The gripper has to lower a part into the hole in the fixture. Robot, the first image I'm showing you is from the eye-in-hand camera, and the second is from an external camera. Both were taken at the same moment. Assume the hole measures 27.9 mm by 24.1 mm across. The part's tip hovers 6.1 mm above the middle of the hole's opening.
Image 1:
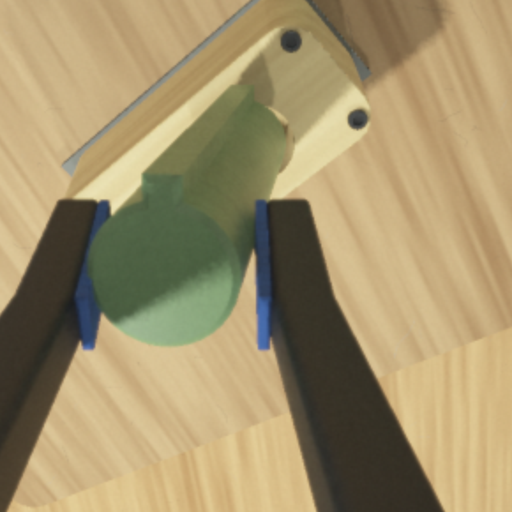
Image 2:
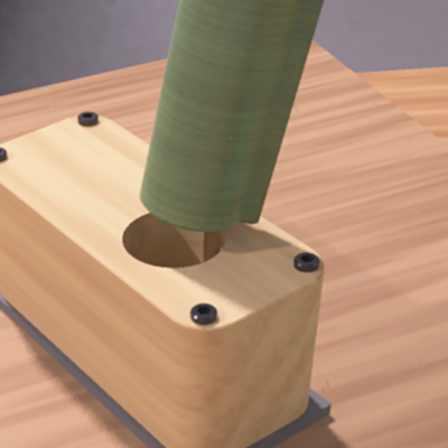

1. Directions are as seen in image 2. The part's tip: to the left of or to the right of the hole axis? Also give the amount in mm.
right, 3.5 mm
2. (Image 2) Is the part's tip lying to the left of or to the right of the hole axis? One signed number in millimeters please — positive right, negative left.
3.5
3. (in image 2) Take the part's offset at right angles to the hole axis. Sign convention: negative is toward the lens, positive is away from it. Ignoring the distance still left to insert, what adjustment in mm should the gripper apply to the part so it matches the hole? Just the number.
-2.6
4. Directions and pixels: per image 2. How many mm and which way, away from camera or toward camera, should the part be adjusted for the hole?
2.6 mm toward the camera.
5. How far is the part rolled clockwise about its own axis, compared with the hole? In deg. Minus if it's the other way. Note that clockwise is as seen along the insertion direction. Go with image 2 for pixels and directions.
41
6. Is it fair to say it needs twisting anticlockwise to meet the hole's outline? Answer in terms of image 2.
Yes
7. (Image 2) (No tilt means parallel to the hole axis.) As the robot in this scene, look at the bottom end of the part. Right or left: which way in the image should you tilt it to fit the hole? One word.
right
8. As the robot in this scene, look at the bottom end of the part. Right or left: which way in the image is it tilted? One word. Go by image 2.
left
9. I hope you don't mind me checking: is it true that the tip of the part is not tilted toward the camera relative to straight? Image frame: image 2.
No
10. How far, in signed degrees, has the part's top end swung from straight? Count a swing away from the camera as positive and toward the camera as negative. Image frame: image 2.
+6°
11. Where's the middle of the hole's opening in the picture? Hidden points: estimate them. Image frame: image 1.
(252, 144)
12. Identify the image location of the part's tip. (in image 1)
(242, 141)
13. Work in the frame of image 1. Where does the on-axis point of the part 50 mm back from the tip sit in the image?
(217, 184)
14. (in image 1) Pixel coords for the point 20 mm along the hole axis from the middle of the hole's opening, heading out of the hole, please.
(253, 174)
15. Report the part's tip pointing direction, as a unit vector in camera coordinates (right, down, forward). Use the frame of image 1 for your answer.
[0.12, -0.28, 0.95]
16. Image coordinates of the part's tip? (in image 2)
(189, 208)
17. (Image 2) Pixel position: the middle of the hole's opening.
(173, 237)
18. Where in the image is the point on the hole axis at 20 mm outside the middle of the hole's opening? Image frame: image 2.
(173, 160)
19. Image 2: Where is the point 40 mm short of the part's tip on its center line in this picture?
(232, 32)
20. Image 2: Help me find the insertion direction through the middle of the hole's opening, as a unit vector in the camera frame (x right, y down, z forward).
[0.06, 0.71, 0.70]
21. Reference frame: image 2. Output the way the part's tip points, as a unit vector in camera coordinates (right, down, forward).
[-0.16, 0.76, 0.63]
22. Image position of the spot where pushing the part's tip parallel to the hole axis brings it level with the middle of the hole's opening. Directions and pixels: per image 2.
(189, 230)
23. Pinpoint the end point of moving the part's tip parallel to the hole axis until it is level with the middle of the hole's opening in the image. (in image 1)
(242, 133)
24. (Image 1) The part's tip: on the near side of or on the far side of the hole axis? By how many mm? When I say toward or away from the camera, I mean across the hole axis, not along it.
near side, 3.4 mm
